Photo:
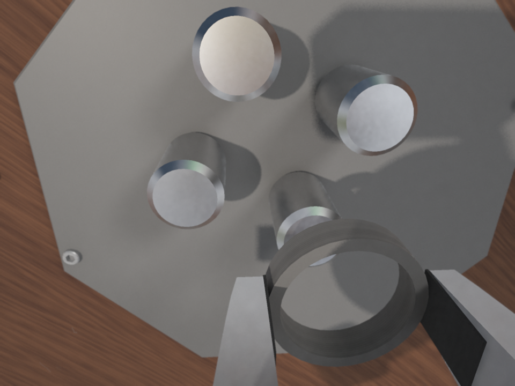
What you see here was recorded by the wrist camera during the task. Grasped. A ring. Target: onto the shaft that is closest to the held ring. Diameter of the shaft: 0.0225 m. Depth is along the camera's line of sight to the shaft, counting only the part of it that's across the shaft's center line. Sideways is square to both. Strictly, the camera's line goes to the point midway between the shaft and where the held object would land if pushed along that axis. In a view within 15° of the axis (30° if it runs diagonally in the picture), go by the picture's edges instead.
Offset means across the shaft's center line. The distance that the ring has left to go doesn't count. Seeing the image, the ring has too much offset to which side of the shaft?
The right
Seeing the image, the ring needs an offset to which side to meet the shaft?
The left
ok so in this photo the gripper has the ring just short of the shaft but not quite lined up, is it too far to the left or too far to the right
too far to the right
